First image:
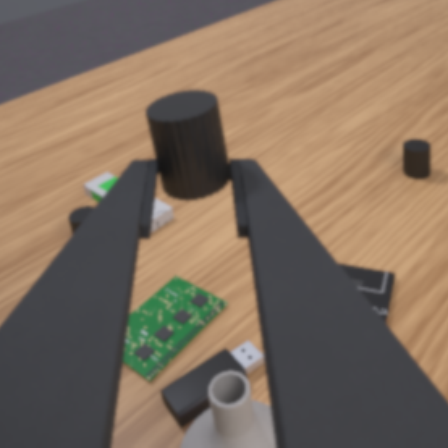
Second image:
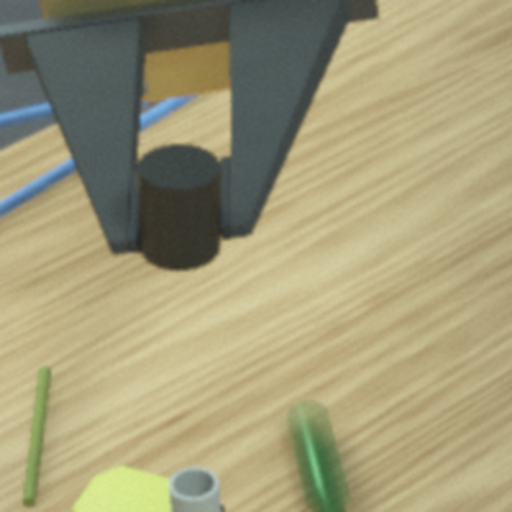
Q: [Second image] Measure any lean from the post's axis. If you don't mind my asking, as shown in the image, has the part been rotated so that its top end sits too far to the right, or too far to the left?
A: Its top end sits 2° too far to the right.
